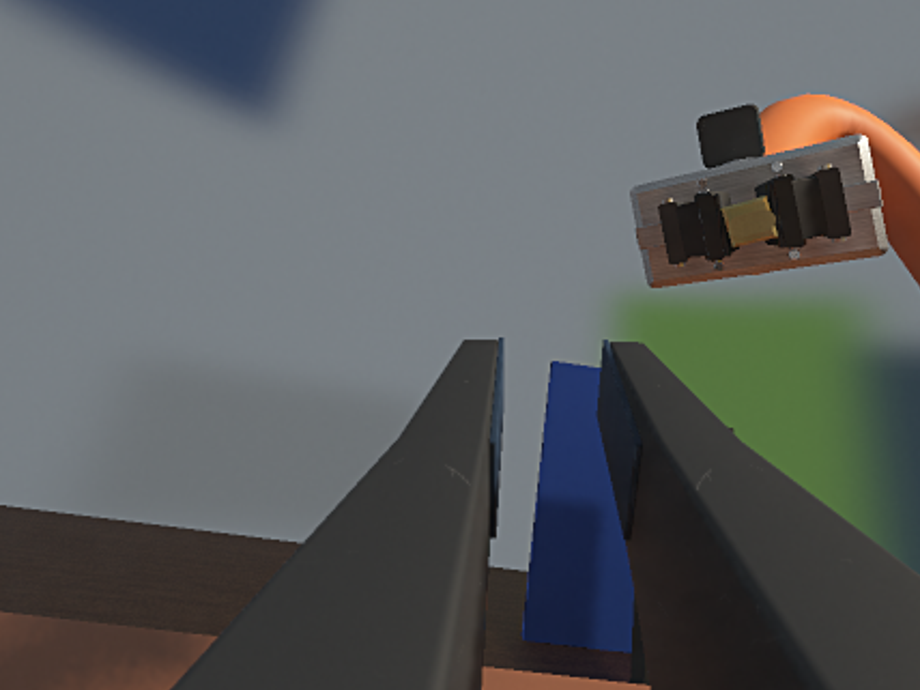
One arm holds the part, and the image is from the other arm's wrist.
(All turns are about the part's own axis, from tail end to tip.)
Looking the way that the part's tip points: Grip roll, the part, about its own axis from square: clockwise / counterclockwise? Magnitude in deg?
Clockwise, 5 deg
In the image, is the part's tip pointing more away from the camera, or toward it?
Toward
